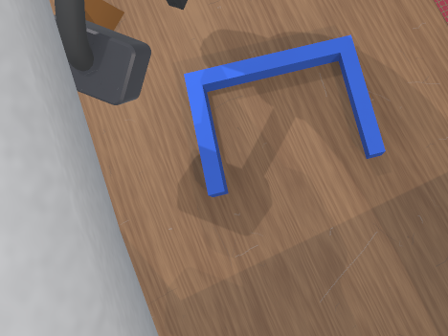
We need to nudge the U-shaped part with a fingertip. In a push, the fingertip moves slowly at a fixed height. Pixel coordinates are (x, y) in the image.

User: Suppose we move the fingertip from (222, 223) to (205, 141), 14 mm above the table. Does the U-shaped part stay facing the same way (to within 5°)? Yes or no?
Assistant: No
